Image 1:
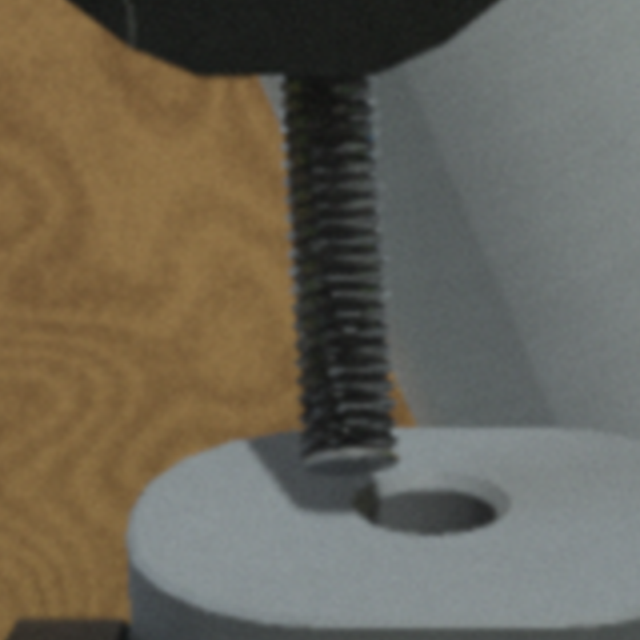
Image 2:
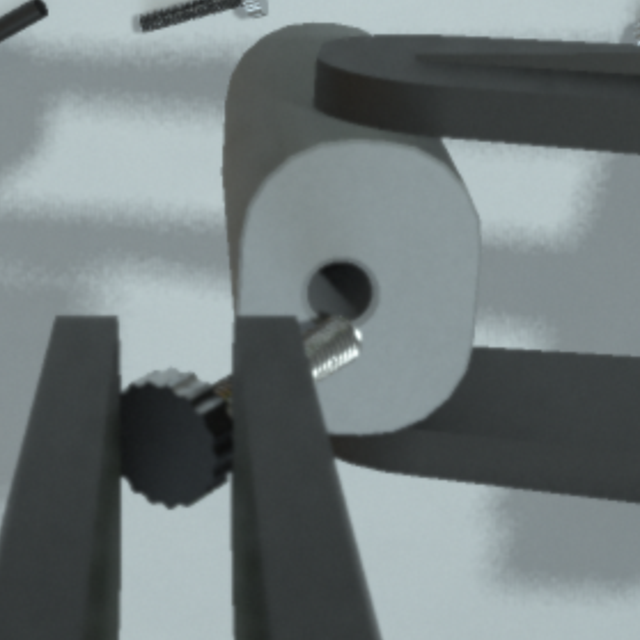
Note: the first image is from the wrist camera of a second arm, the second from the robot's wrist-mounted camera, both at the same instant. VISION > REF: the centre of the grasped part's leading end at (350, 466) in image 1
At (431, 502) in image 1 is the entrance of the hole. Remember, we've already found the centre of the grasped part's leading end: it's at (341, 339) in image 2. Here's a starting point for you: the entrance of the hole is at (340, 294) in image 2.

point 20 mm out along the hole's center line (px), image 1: (431, 10)
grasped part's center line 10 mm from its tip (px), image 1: (335, 219)
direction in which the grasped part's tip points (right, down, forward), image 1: [0.07, 0.99, -0.14]
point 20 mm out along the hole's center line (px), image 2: (361, 377)
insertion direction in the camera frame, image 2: [-0.01, -0.30, 0.95]
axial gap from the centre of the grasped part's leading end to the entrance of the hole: 1.7 mm
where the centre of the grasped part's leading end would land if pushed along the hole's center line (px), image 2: (340, 332)
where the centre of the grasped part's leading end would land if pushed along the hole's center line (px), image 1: (351, 505)
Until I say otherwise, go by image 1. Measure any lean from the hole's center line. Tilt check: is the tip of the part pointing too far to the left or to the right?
right
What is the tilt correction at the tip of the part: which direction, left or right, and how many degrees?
Left, 3.3°
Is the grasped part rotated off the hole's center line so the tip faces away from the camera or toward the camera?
toward
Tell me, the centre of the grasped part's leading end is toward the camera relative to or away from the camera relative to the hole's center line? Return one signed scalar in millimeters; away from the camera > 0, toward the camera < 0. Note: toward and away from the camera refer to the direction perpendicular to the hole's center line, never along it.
-0.2
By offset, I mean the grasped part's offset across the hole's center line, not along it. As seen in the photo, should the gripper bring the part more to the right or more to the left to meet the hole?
It should bring it more to the right.
